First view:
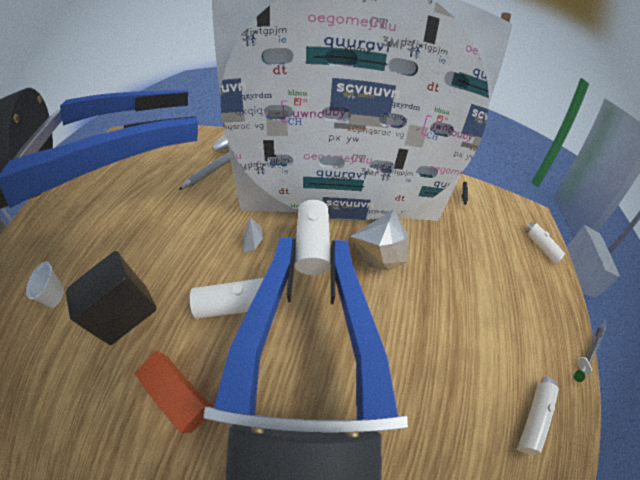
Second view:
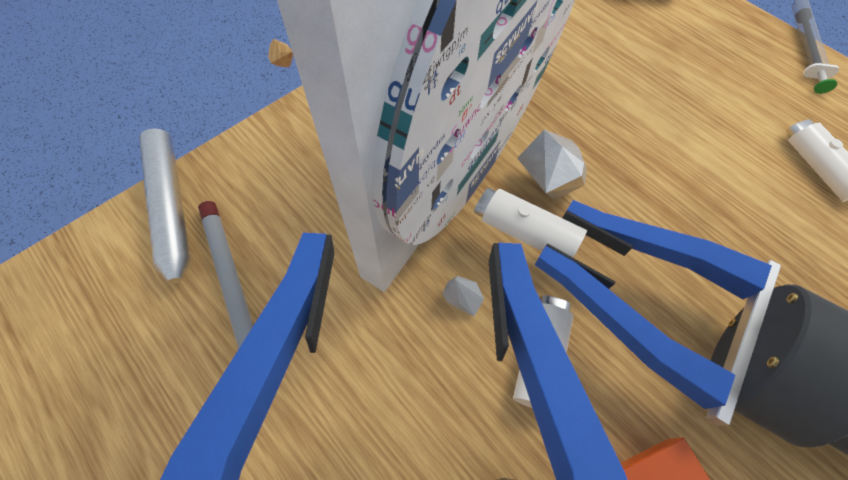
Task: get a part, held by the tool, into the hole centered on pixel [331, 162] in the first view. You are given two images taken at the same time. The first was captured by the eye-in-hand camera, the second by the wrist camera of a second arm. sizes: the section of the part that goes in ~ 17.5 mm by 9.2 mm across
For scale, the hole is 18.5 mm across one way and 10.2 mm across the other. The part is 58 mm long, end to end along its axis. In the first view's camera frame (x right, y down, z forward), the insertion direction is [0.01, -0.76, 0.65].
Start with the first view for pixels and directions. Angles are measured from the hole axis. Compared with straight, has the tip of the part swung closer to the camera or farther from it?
farther

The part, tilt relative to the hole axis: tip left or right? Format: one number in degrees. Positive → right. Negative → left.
-1

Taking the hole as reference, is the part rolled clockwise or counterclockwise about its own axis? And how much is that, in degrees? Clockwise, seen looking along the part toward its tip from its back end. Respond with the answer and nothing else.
0 degrees

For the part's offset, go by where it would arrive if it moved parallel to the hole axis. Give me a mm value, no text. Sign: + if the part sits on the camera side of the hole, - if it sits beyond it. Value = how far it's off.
-29.0

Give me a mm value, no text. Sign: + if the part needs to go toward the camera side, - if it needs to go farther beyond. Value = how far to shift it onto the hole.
29.0

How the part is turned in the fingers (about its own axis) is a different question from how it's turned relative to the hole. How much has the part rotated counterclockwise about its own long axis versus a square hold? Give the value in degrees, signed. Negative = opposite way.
0

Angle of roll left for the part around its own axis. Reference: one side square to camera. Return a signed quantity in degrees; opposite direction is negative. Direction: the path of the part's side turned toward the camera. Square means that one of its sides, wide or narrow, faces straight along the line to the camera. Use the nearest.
-2
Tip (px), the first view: [313, 203]
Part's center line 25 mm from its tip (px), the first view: [313, 227]
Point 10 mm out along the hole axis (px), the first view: [332, 170]
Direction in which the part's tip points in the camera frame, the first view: [-0.01, -0.74, 0.67]
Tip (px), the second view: [480, 200]
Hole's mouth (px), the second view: [480, 143]
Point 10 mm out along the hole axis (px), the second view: [497, 152]
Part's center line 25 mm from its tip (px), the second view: [521, 220]
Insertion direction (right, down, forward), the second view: [-0.84, -0.49, 0.23]
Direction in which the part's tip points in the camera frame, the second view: [-0.86, -0.46, 0.25]
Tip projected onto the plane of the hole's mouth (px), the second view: [463, 190]
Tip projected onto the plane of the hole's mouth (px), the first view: [313, 194]

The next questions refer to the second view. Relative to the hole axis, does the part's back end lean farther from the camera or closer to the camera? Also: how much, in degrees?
1 degree closer
